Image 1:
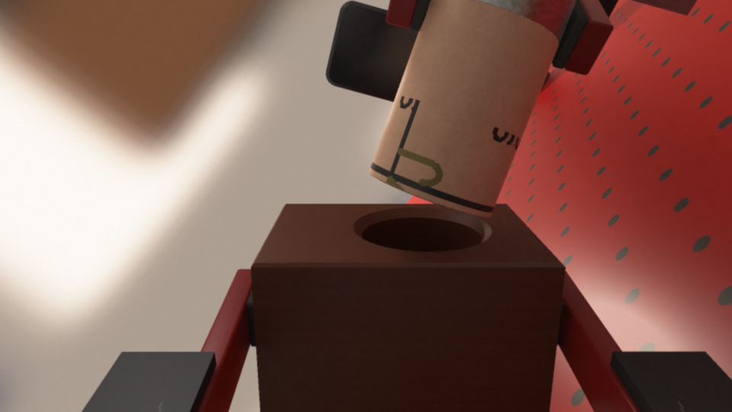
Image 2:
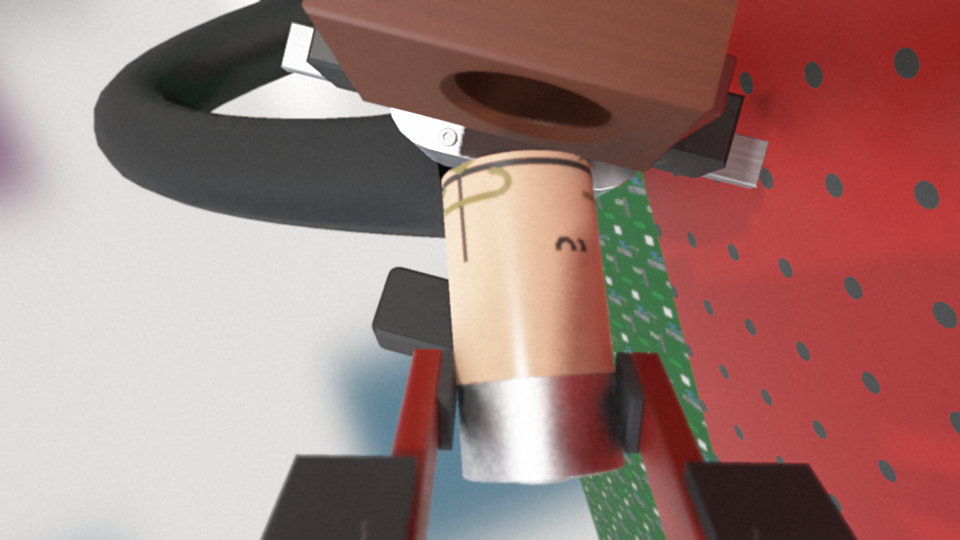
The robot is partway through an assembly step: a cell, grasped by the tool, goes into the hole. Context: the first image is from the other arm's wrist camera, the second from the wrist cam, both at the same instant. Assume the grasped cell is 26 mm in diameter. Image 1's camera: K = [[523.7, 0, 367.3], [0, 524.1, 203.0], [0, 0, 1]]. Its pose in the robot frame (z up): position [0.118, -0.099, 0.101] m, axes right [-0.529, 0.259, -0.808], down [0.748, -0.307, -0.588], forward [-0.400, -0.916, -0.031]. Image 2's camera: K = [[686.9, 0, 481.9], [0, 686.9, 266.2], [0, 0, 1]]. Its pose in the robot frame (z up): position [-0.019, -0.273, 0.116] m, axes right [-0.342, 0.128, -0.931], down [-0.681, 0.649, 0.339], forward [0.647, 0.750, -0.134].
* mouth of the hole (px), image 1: [421, 226]
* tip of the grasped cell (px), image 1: [428, 195]
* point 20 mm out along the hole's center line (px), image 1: [424, 137]
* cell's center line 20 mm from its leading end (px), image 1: [464, 100]
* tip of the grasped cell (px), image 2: [515, 175]
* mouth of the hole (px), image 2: [529, 110]
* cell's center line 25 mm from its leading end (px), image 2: [529, 317]
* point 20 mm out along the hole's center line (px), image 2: [498, 227]
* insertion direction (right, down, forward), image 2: [0.26, -0.96, 0.06]
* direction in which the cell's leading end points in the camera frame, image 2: [-0.08, -0.98, 0.19]
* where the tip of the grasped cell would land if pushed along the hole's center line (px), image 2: [529, 124]
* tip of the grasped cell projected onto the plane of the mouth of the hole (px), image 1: [427, 238]
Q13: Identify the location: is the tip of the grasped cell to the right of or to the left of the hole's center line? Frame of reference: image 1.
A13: right
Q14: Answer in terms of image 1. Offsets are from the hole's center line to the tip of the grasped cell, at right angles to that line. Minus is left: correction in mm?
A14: -1 mm
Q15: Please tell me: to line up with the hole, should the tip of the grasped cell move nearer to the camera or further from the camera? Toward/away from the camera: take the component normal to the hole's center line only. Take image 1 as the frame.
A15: further
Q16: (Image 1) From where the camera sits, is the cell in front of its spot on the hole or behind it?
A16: in front
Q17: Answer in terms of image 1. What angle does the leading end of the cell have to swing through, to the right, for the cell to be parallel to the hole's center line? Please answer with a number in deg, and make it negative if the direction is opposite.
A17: 19
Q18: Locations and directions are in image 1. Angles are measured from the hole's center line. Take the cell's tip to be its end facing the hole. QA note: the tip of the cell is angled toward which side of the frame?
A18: Left
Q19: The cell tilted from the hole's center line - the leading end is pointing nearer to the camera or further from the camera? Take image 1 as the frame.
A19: nearer
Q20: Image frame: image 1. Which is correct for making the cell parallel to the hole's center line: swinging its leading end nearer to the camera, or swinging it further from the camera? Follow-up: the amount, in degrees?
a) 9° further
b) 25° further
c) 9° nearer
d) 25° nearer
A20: a
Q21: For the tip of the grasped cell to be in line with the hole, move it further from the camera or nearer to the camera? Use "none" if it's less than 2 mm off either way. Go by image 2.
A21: nearer
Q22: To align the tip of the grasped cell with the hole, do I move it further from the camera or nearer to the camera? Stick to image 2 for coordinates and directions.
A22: nearer
